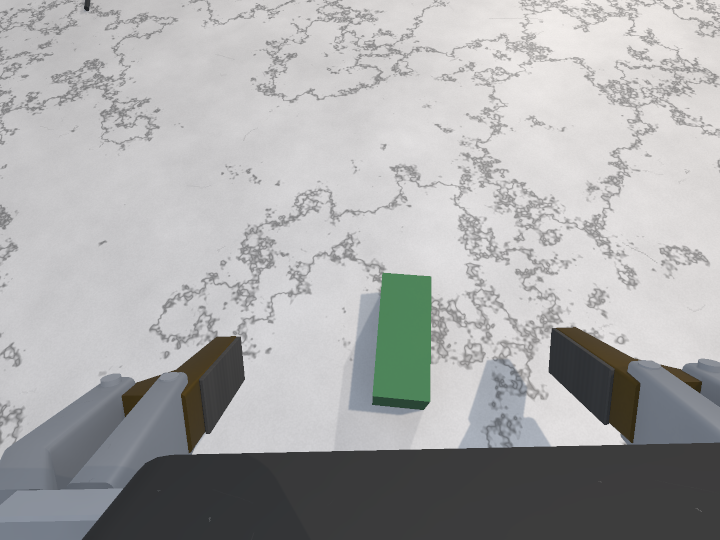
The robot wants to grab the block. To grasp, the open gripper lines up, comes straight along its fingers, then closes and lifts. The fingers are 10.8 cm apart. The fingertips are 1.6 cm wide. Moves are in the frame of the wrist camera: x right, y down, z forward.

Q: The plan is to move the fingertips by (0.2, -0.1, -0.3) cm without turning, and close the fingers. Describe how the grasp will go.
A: The fingers miss it, and close on air.

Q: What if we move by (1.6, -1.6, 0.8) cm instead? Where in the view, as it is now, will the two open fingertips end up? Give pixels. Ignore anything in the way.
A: (293, 310) and (582, 302)
